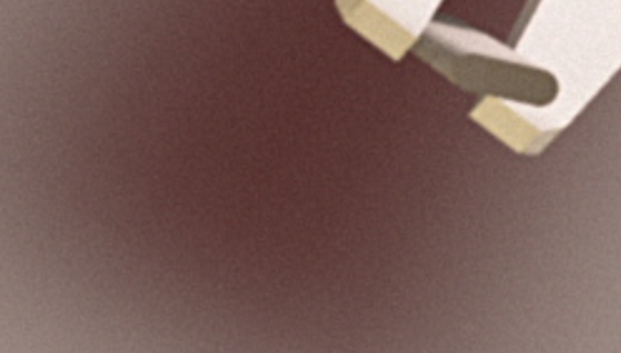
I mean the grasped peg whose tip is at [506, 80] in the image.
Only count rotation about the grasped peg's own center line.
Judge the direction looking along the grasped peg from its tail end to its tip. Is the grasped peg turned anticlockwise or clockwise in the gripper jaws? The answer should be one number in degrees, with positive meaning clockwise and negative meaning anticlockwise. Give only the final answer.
24

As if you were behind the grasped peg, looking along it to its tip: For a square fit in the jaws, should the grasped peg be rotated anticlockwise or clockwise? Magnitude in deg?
Anticlockwise, 24 degrees
